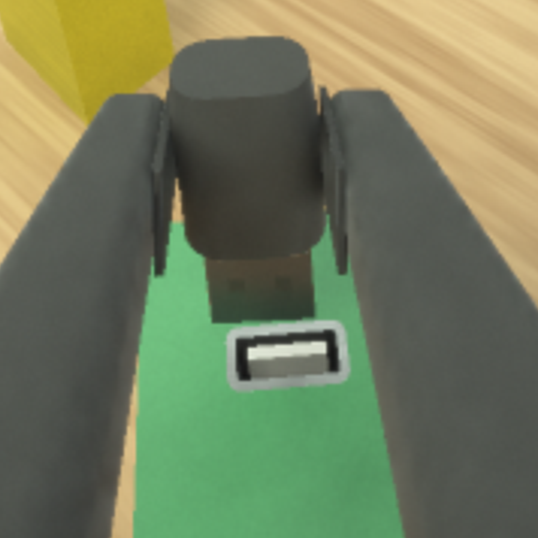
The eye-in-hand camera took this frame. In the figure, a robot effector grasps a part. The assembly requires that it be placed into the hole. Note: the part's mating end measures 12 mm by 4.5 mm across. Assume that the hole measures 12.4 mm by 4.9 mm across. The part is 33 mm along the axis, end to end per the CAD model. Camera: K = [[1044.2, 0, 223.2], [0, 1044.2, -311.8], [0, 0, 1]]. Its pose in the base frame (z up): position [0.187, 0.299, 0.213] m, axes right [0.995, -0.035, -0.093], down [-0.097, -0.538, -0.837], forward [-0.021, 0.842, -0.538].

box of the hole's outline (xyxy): [235, 329, 340, 381]
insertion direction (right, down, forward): [0.09, 0.84, 0.54]

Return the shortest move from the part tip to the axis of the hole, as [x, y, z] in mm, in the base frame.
[2.0, -0.7, 0.0]

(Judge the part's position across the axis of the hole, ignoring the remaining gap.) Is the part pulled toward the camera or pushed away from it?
pushed
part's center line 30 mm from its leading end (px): [241, 90]

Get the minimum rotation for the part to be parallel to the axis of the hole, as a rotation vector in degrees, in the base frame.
[15, -1, 0]

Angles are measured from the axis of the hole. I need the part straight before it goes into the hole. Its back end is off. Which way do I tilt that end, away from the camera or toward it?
Toward the camera.

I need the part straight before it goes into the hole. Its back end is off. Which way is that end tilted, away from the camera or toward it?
Away from the camera.
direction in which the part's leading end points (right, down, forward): [0.09, 0.95, 0.31]
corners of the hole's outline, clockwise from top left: [235, 337], [335, 329], [340, 372], [236, 381]
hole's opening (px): [287, 354]
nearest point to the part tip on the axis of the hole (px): [281, 310]
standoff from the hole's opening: 10.3 mm

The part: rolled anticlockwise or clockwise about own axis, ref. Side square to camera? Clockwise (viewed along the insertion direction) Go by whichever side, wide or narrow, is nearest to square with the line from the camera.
clockwise
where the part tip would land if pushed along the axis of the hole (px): [269, 350]

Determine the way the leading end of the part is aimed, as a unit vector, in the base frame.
[-0.01, -0.26, -0.97]
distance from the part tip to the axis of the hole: 2.2 mm
